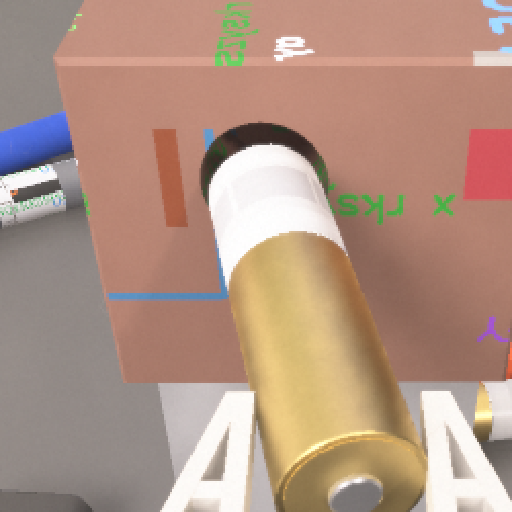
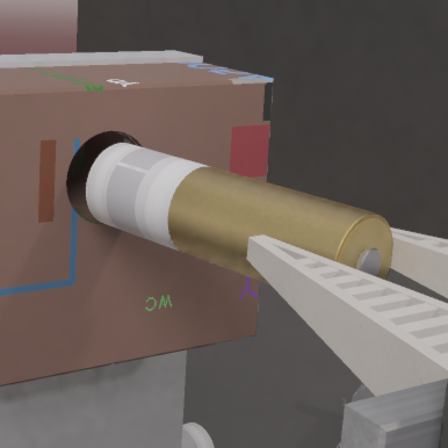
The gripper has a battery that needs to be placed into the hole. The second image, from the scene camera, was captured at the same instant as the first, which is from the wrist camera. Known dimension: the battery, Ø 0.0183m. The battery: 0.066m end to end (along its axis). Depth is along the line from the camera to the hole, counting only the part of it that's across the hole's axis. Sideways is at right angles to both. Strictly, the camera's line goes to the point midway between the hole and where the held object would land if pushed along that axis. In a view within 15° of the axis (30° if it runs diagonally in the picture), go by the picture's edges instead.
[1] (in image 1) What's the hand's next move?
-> Tilt the battery's tail end 12° left, pivoting on its tip. Then guide it straight in.
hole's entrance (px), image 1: [264, 182]
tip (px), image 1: [264, 195]
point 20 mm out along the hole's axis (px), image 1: [256, 250]
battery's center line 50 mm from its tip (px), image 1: [327, 402]
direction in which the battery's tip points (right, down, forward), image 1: [-0.22, -0.68, 0.70]
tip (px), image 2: [116, 183]
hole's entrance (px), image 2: [108, 177]
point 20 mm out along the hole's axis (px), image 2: [157, 199]
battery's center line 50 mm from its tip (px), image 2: [297, 242]
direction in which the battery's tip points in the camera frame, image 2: [-0.68, -0.17, 0.71]
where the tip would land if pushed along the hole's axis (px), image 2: [109, 180]
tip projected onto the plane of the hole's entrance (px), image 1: [265, 185]
